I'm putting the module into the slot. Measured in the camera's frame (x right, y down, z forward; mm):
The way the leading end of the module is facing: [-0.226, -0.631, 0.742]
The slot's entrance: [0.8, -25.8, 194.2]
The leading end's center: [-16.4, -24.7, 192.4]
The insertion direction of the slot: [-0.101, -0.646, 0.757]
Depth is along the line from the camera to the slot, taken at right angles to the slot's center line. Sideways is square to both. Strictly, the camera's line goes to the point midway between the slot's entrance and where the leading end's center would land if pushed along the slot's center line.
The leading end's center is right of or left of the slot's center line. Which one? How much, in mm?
Left, 17.2 mm

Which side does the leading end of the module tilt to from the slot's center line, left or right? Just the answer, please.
Left

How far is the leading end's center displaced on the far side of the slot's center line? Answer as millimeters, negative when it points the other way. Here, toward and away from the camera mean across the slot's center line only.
-1.7
